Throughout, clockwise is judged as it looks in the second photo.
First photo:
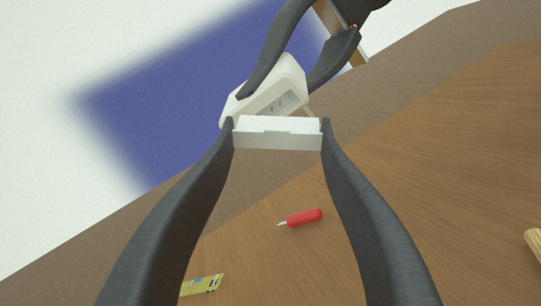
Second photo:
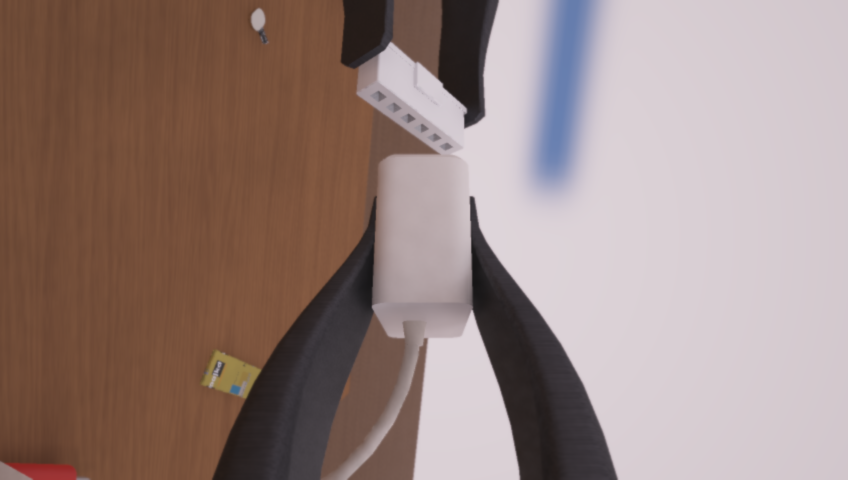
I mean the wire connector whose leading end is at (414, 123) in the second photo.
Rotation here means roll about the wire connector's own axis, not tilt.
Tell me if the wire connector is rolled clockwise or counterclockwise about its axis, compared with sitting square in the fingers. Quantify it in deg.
0 degrees
